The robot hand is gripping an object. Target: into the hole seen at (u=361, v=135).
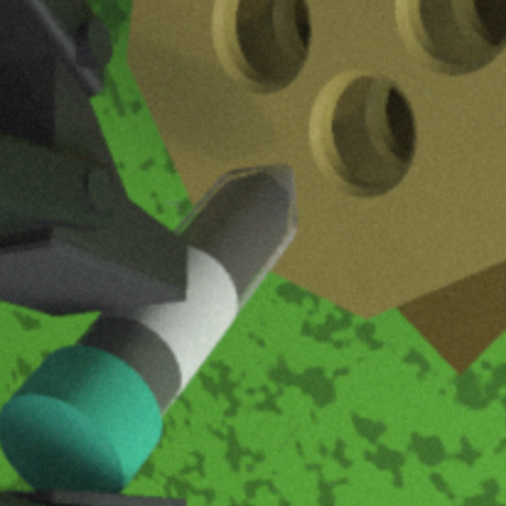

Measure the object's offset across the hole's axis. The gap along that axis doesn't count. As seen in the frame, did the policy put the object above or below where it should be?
Below
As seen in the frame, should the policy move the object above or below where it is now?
Above
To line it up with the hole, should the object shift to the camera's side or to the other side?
the camera's side
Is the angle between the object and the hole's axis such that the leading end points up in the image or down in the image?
Up
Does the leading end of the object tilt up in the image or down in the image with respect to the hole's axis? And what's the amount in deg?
17° up
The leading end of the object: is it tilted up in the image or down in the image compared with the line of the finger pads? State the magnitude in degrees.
42° up
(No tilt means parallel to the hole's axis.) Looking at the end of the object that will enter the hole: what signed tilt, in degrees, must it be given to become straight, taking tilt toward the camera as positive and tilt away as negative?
6°
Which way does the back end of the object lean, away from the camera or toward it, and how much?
Toward the camera, 6 degrees.
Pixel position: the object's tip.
[284, 173]
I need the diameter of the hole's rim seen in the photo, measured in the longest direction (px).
112
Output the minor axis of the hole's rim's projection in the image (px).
93
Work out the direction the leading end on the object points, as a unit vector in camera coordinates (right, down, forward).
[0.43, -0.66, 0.62]
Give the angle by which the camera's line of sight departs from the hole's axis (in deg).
32
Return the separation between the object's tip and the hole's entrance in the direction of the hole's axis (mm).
9
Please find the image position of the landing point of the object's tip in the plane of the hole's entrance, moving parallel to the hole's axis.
[315, 161]
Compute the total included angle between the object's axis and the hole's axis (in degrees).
18
